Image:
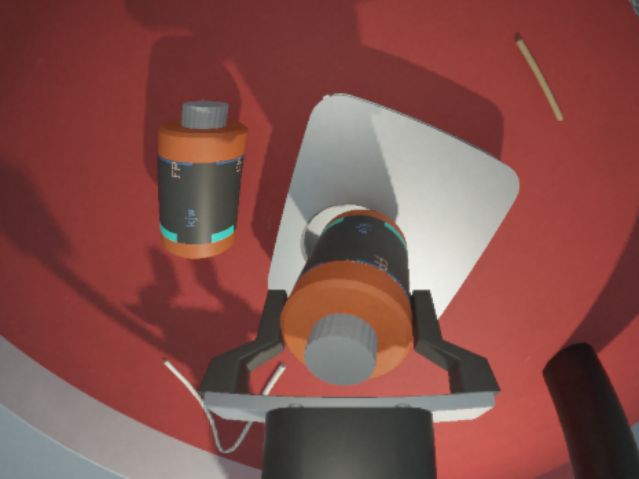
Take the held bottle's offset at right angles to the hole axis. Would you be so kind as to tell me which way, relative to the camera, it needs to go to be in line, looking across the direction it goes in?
Away from the camera
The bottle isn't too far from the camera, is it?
No, it isn't.
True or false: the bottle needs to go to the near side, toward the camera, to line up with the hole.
False
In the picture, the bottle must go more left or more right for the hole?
More left
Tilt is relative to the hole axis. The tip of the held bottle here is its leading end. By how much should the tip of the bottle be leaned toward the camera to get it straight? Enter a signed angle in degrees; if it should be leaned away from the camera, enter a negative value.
5°
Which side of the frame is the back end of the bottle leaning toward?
Left
